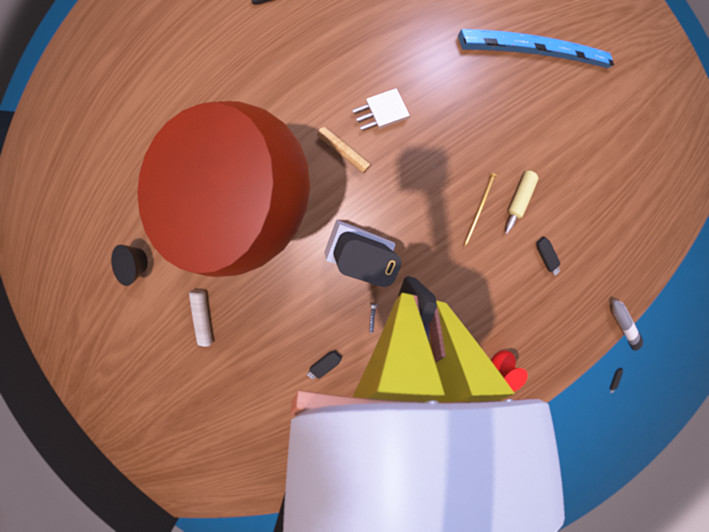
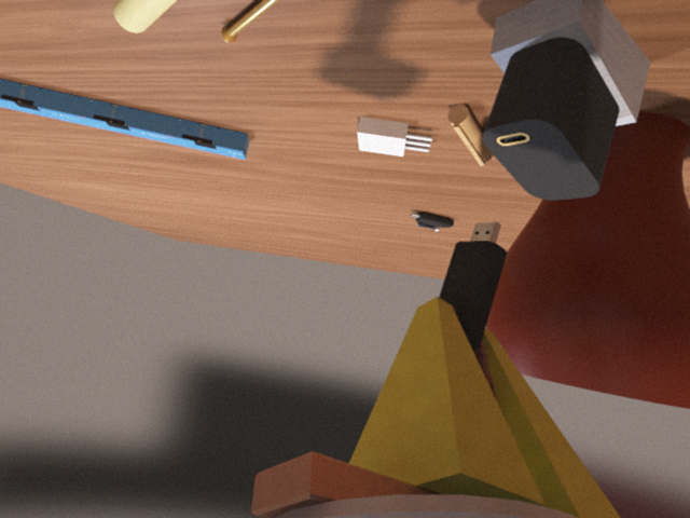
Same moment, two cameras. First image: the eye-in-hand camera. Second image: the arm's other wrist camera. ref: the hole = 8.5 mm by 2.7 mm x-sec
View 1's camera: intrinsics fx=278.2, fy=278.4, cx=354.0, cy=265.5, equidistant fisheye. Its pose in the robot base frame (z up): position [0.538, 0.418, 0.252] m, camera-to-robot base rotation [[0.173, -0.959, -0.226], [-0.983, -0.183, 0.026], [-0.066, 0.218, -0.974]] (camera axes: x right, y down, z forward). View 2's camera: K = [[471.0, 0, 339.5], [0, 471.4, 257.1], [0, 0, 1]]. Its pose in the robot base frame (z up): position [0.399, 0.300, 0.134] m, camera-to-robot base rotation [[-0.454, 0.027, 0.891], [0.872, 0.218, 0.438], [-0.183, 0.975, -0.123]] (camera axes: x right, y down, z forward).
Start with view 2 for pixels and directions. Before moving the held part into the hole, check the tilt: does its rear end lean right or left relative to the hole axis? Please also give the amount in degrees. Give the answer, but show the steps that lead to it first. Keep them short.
Tip at x=488, y=224
20 mm back along its center line: x=468, y=290
If it were straight, that would be at x=467, y=288
The difference has a component of 1.5 px right
At about 3.83 px/mm, that's 1.5 / 3.83 = 0.4 mm
Its rear end leans asin(0.4 / 20) = 1° that way, so its tip points left
=> 1 degree right

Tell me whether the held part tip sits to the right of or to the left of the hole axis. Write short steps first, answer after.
Tip at x=488, y=224, hole at x=512, y=139
Gap along the axis ≈ 28.8 mm
Pushed straight in, it lands at x=515, y=139
Its miss has a component of 2.9 px right
Scale that way ≈ 3.49 px/mm
Offset = 2.9 / 3.49 = 0.8 mm
=> right

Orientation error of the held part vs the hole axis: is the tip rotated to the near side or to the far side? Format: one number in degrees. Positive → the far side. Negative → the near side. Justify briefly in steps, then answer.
If it were straight, the held part would be seen about 65° from end-on
It's seen about 69° from end-on
Its rear end leans 69 - 65 = 4° to the far side, so its tip points to the near side
=> -4
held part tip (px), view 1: x=403, y=284
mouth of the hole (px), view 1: x=390, y=267
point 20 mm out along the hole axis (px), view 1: x=400, y=278
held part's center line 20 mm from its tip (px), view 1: x=415, y=297
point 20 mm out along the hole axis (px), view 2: x=494, y=196
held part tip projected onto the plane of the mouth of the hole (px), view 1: x=389, y=268
